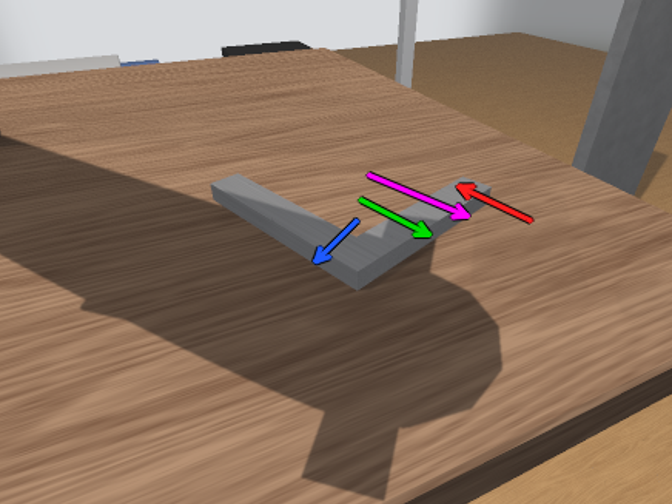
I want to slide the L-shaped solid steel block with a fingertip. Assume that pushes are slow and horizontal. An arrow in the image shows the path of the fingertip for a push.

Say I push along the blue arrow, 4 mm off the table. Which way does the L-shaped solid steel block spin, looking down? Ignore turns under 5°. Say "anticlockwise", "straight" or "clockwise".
straight
